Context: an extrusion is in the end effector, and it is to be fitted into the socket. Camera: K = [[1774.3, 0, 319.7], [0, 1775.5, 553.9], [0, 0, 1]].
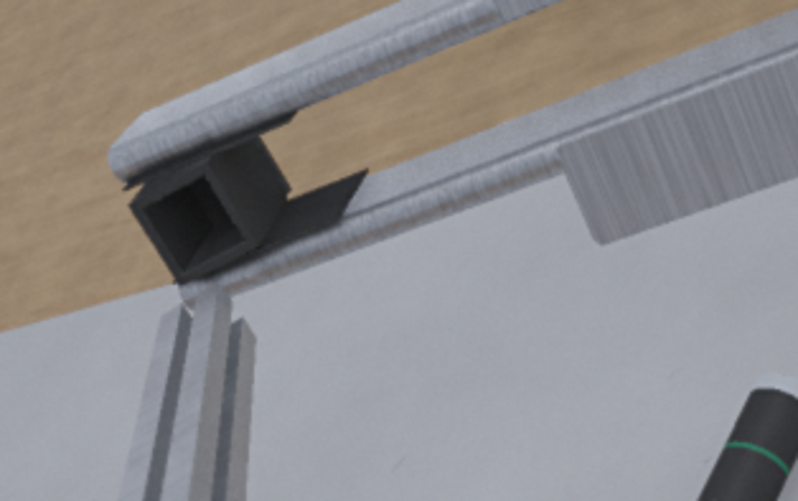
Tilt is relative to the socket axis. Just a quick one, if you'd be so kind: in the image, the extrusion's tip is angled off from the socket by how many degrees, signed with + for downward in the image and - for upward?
+7.3°
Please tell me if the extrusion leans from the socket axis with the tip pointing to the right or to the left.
Left
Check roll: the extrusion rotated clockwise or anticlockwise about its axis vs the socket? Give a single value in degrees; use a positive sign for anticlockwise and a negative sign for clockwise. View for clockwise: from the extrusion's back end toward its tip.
1.2
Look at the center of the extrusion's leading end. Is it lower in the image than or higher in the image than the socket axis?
Lower
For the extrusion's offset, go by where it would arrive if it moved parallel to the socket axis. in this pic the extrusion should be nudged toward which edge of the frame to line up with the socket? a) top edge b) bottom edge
a
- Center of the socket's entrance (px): (192, 225)
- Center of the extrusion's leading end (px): (208, 326)
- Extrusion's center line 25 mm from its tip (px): (200, 383)
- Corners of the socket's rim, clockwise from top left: (141, 210), (203, 176), (244, 241), (182, 273)
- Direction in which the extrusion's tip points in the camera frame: [-0.01, -0.42, 0.91]
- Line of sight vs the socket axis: 26.1 deg
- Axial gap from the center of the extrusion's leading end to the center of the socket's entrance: 12.7 mm
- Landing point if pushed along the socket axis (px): (229, 292)
